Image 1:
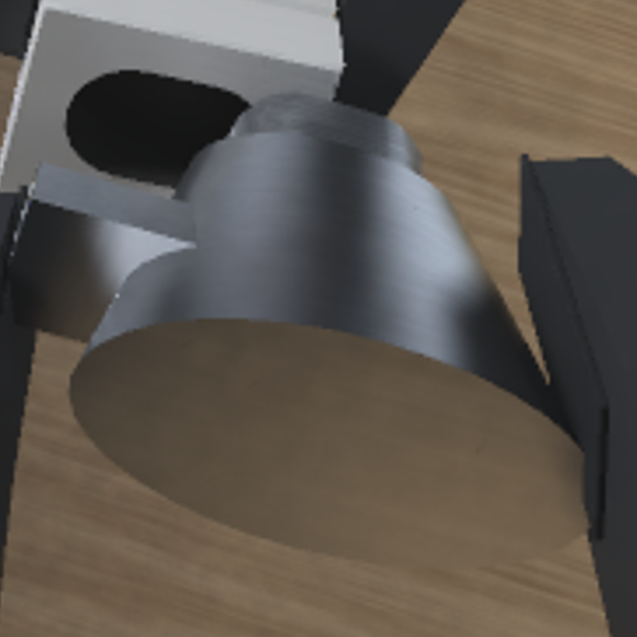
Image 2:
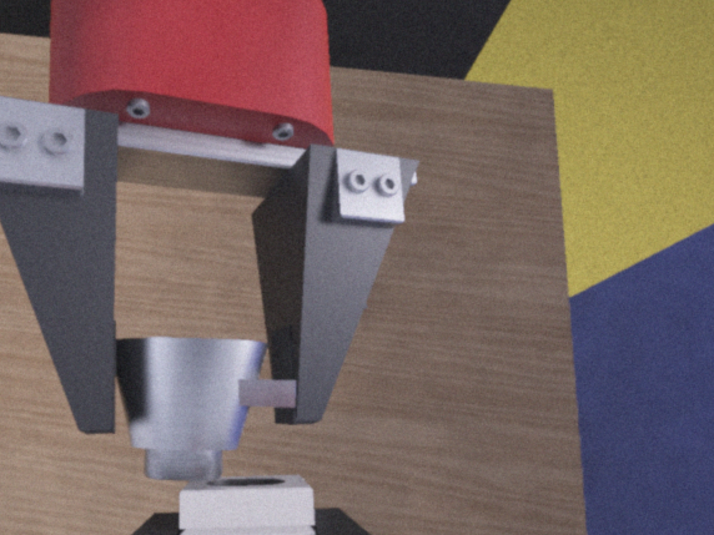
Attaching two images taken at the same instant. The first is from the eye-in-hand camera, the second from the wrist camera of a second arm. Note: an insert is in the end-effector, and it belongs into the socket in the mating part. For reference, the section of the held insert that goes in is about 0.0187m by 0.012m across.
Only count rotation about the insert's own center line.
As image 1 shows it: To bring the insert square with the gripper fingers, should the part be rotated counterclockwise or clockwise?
Counterclockwise
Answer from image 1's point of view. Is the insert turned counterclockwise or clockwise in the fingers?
Clockwise
